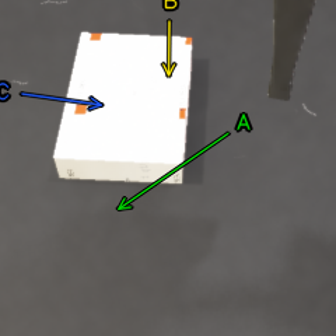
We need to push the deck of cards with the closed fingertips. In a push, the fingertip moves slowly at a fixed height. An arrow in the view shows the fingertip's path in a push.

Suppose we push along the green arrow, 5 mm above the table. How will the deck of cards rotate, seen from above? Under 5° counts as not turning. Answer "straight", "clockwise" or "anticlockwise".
clockwise
